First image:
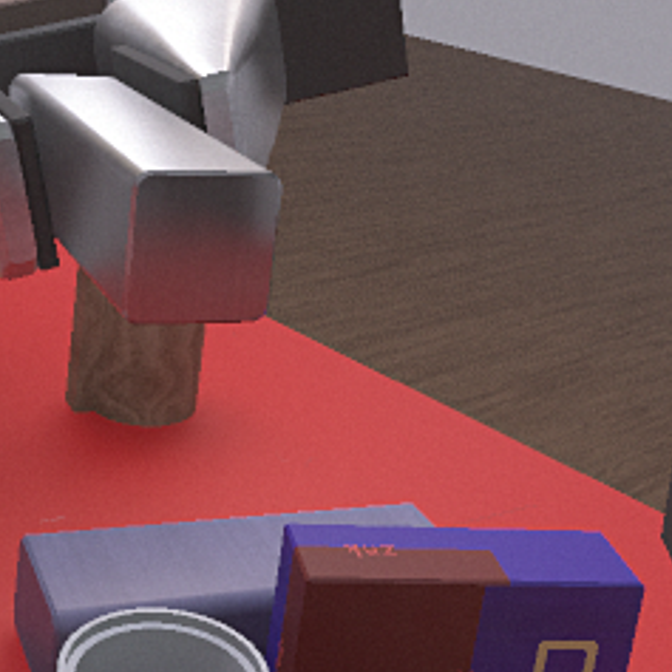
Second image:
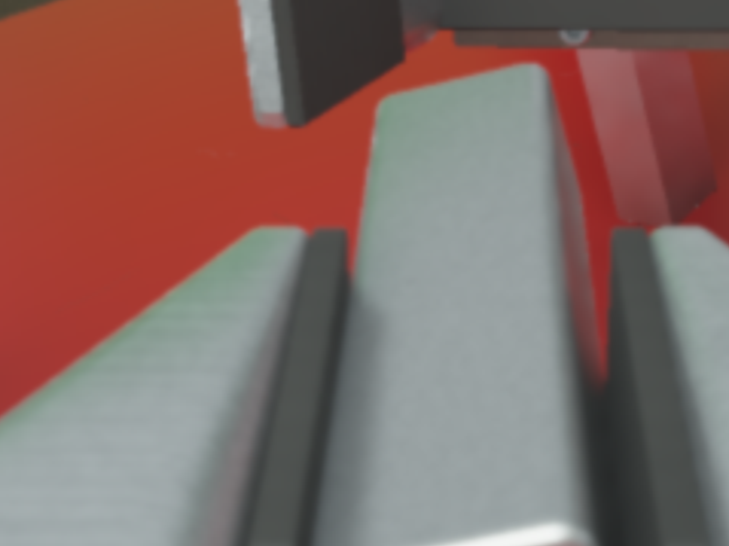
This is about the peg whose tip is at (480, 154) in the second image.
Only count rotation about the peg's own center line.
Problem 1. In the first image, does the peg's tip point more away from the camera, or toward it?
toward
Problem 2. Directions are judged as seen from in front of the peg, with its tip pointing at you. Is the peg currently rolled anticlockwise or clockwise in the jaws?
clockwise
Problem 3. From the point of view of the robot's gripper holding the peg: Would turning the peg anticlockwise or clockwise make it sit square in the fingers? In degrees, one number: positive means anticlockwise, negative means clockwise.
-15
